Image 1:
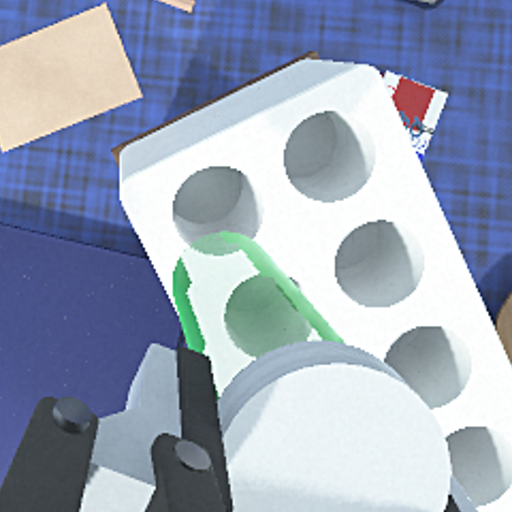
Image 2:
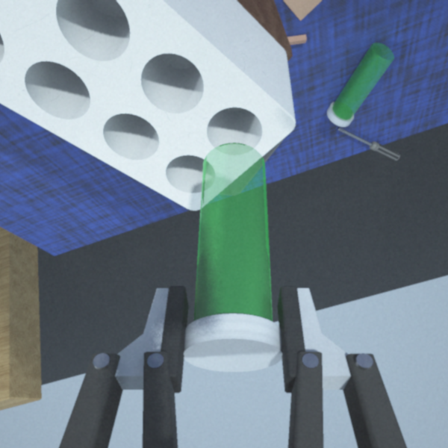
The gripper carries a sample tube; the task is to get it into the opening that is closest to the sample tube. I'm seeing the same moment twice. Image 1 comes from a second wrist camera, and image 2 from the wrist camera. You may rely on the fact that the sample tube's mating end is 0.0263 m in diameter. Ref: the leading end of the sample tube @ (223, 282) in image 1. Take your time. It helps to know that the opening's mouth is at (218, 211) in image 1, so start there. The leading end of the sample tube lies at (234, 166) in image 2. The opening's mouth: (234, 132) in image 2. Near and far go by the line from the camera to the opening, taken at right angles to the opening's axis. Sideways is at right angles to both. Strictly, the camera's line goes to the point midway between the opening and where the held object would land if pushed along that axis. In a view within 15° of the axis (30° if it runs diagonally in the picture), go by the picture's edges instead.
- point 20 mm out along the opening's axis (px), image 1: (228, 228)
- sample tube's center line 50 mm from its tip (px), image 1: (270, 367)
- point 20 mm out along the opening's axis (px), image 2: (234, 160)
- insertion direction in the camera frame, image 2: [0.00, -0.85, 0.52]
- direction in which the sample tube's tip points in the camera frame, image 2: [0.01, -0.87, 0.49]
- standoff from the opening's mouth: 3.56 cm
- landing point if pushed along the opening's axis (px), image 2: (233, 114)
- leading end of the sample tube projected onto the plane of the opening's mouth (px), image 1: (205, 242)
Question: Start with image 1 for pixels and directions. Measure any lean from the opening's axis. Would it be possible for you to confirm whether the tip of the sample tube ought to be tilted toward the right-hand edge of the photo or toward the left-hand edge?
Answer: It ought to be tilted toward the right-hand edge.
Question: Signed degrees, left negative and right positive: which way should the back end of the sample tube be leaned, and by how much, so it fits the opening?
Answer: -1.9°
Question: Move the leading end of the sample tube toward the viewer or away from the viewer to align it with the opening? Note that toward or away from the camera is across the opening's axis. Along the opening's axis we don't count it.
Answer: toward
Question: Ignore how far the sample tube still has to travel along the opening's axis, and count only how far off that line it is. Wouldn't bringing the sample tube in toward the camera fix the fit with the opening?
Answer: Yes
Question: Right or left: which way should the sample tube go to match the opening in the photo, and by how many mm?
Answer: Right, 7.5 mm
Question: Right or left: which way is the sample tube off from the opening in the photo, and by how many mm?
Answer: Left, 7.5 mm
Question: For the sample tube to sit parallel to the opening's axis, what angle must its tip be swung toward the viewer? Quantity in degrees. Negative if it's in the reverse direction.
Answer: 1.2
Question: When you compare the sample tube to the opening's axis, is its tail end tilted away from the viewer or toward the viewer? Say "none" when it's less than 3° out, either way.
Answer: none
